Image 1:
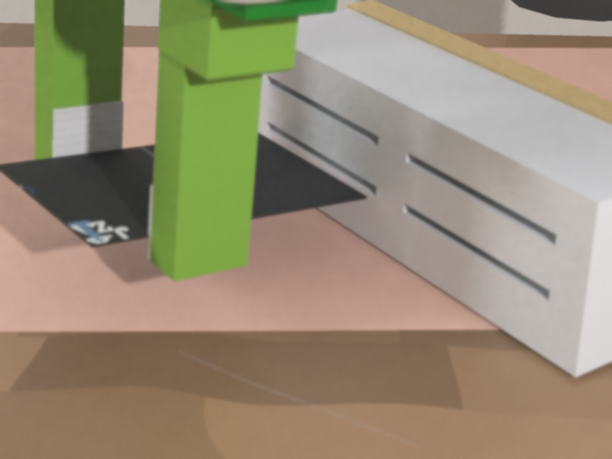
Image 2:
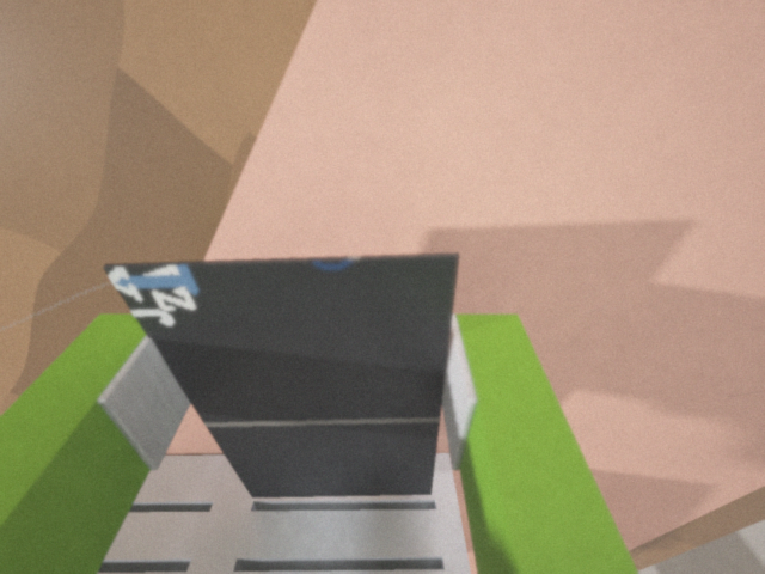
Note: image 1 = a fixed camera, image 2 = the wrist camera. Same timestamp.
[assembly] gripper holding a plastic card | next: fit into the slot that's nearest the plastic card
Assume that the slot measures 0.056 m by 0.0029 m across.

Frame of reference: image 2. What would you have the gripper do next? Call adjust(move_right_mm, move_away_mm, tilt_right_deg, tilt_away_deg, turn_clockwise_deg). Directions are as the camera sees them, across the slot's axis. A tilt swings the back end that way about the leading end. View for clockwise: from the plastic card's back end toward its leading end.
adjust(0.5, -1.1, 4, 7, 0)
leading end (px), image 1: (309, 163)
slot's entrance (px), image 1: (318, 156)
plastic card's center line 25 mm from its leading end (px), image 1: (239, 173)
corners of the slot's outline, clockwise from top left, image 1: (266, 120), (376, 186), (376, 196), (266, 129)
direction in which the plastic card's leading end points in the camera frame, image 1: [0.79, -0.15, 0.59]
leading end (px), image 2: (341, 495)
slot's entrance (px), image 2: (344, 505)
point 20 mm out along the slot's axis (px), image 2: (340, 466)
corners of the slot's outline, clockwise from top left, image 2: (253, 501), (435, 499), (436, 509), (250, 511)
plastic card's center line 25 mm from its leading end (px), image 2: (331, 455)
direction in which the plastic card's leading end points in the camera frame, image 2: [0.04, 0.78, 0.63]
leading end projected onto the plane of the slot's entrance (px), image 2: (342, 502)
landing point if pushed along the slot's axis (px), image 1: (319, 160)
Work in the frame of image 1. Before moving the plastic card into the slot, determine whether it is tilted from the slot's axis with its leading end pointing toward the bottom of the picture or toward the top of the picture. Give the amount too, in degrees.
6 degrees down
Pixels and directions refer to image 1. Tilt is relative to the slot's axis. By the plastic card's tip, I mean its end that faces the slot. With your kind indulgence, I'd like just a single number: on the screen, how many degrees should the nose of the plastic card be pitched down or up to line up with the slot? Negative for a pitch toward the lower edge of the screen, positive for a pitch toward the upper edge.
+6°
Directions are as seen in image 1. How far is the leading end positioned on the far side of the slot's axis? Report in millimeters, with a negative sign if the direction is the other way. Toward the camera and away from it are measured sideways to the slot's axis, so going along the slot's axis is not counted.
-0.1
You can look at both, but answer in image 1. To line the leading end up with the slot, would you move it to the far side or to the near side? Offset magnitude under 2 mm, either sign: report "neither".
neither
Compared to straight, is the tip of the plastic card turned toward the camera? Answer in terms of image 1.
No
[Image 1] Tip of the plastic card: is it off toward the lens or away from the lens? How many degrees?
Away from the lens, 6°
